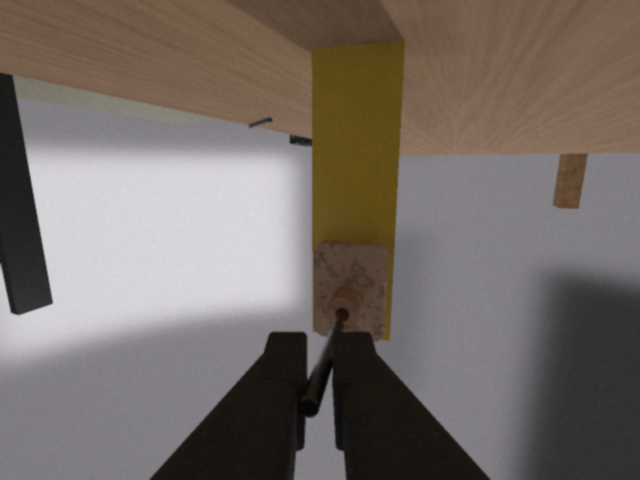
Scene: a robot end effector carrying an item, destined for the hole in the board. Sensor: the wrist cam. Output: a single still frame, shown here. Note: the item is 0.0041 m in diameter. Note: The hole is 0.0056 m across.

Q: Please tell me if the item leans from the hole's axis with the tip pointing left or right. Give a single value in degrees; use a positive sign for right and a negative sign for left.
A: 0
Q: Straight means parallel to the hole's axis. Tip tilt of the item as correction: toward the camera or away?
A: As correction, the tip should be tilted 12° toward the camera.
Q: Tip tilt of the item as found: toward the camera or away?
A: As found, the tip is tilted 12° away from the camera.
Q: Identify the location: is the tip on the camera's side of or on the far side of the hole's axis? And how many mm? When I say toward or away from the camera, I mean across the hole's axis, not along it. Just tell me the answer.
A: 0.6 mm to the far side
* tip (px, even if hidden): [338, 326]
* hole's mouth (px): [342, 314]
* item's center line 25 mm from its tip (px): [329, 350]
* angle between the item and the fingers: 16°
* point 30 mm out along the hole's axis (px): [324, 359]
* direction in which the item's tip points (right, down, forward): [0.16, -0.01, 0.99]
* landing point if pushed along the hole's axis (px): [342, 316]
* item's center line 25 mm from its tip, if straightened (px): [322, 367]
